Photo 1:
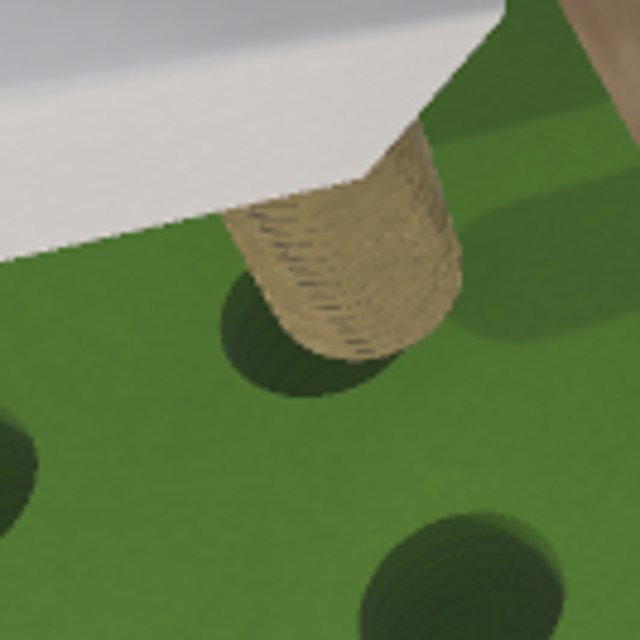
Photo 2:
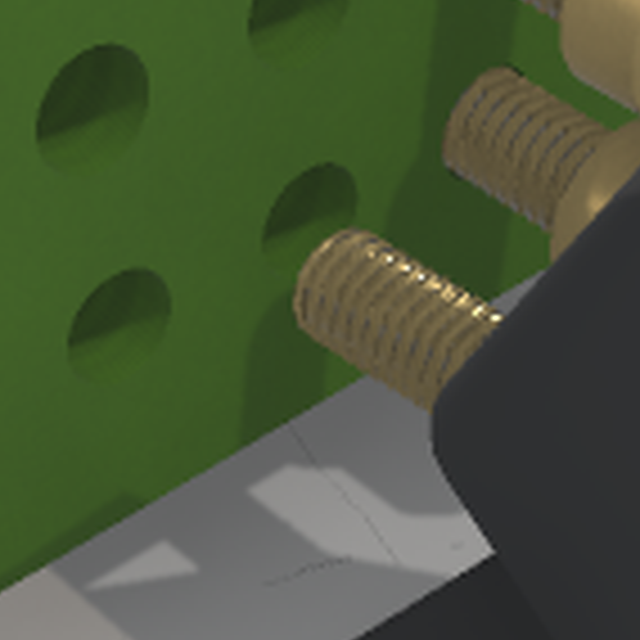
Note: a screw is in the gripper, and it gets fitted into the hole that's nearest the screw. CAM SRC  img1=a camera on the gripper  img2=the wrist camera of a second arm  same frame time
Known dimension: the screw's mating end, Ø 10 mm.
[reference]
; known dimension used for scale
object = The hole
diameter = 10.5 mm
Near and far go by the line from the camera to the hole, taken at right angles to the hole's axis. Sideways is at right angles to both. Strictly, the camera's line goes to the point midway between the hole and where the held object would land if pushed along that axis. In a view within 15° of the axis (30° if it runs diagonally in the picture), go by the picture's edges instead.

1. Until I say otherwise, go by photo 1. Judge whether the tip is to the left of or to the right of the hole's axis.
right
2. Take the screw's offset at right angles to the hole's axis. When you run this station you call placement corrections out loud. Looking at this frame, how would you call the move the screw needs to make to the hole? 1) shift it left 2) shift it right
1
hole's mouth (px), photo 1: (323, 312)
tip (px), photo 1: (371, 283)
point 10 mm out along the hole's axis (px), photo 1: (300, 247)
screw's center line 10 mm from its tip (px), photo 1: (342, 216)
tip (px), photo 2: (334, 281)
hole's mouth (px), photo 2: (310, 222)
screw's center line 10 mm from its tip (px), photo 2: (416, 332)
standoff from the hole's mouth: 0.005 m
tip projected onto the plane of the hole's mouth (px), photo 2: (297, 255)
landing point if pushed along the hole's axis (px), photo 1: (380, 312)
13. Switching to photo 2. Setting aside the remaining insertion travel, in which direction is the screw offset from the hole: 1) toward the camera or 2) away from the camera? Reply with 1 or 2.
2
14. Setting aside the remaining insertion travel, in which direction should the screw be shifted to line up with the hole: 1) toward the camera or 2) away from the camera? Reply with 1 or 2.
1
